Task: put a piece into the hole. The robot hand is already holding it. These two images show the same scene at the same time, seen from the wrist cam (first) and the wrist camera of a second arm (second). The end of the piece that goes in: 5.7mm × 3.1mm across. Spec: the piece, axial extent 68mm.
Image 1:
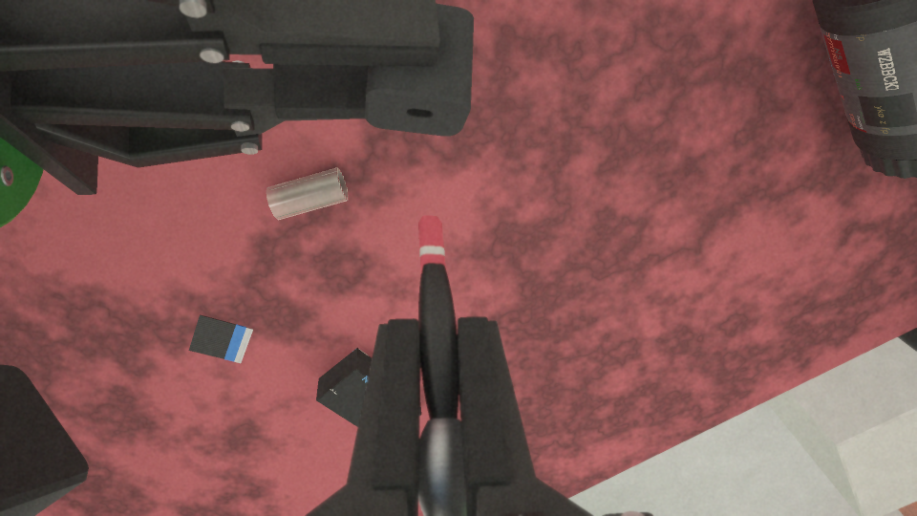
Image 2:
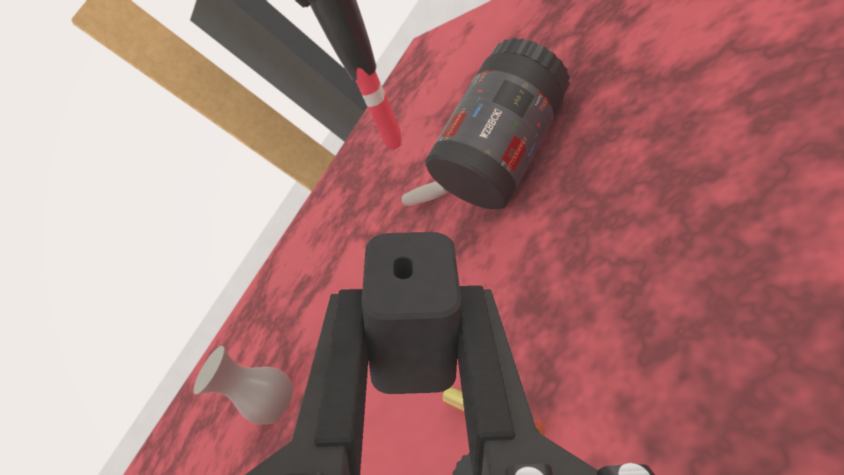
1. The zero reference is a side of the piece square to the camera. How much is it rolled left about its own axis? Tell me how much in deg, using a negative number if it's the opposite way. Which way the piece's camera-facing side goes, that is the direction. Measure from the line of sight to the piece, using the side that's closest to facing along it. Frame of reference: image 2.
13
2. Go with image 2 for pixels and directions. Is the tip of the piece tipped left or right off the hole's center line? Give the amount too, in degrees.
Right, 19 degrees
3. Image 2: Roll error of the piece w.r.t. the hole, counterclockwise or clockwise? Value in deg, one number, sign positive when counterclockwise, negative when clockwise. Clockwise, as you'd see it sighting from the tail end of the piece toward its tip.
-1
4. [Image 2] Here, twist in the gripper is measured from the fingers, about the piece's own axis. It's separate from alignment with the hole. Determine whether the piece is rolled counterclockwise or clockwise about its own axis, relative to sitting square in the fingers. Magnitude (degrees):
Clockwise, 11 degrees
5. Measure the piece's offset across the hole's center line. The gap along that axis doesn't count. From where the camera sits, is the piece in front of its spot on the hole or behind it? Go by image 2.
behind
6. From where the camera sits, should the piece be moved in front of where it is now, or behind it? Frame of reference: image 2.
in front
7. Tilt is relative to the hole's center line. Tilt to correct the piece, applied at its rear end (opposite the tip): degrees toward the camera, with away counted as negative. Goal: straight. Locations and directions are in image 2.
4°
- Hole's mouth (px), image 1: (419, 113)
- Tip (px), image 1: (429, 218)
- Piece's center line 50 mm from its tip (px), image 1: (444, 430)
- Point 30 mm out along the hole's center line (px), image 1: (412, 229)
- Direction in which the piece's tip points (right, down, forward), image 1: [-0.08, -0.84, 0.54]
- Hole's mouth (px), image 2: (403, 267)
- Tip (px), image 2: (395, 143)
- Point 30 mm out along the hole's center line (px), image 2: (397, 140)
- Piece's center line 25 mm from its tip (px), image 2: (335, 4)
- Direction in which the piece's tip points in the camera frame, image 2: [0.34, 0.74, 0.57]
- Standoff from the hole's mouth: 27 mm
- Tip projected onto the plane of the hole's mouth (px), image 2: (400, 255)
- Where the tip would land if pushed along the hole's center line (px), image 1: (435, 114)
